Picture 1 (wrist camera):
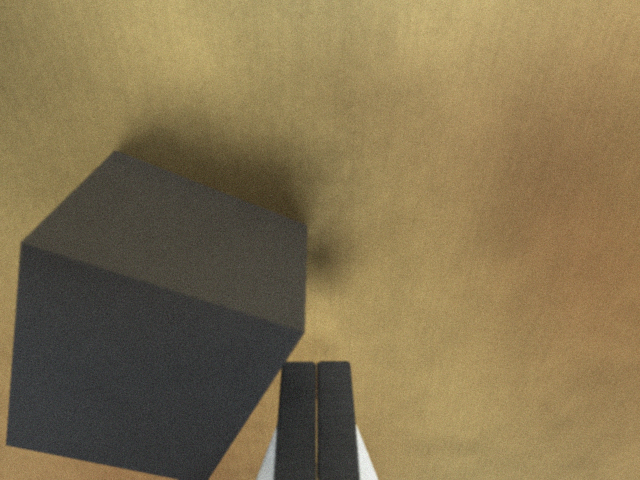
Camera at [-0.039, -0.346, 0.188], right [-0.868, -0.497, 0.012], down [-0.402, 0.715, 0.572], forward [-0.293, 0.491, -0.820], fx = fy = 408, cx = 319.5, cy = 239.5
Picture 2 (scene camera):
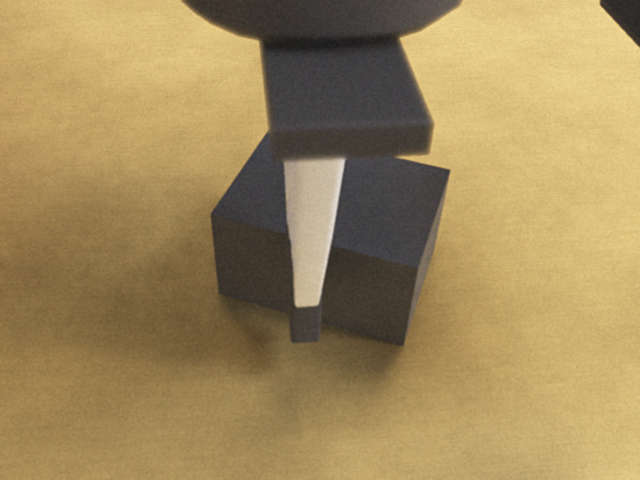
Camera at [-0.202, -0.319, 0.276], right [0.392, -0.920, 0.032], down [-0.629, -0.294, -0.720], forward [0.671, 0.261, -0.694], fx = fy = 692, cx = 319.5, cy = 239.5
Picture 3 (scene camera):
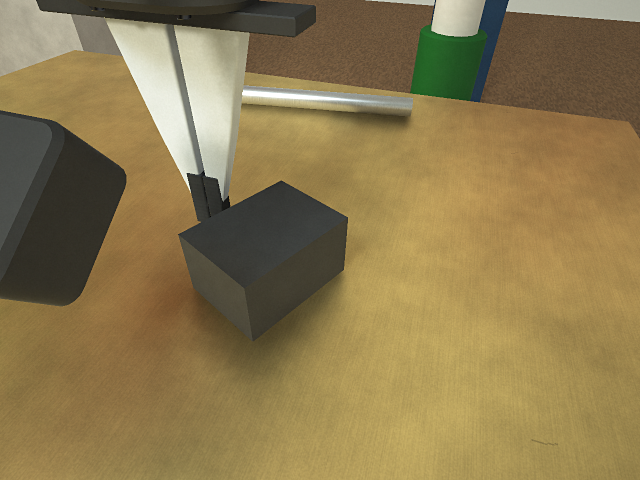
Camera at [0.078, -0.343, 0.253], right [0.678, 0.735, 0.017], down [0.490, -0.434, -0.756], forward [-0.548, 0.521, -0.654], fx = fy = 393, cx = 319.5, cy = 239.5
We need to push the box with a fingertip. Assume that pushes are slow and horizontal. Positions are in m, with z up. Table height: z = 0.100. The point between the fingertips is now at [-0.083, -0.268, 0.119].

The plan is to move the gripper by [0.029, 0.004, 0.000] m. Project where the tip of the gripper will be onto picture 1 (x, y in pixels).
[205, 344]

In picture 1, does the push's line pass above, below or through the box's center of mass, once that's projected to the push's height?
Through it

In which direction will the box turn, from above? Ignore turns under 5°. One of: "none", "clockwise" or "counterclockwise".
none

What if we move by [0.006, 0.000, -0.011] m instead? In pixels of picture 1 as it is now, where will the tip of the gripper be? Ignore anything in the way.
[297, 330]

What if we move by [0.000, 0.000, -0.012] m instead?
[316, 335]

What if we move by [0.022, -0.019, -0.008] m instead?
[275, 269]

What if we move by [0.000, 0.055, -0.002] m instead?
[234, 458]

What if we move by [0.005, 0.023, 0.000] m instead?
[259, 409]

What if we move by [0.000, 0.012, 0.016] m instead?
[291, 453]

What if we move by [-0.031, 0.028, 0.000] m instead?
[356, 449]
